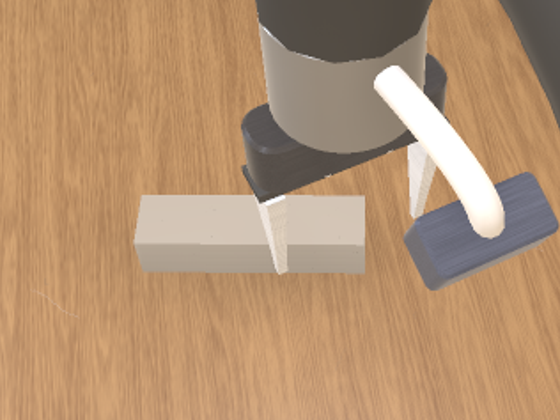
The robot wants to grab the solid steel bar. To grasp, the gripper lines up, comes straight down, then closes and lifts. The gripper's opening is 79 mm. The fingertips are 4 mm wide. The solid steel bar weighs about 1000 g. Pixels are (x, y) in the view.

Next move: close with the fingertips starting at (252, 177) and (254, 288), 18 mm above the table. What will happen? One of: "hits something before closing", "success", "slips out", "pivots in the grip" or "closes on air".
success
